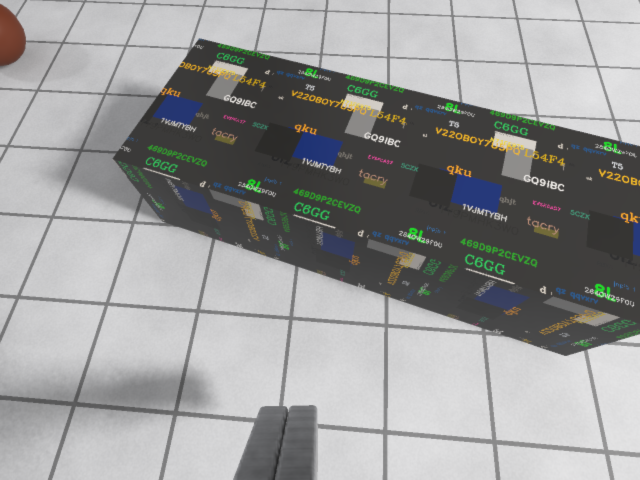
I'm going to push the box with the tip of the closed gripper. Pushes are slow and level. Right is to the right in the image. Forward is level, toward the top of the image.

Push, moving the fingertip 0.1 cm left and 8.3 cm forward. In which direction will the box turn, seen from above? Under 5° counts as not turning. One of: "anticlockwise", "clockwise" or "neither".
clockwise
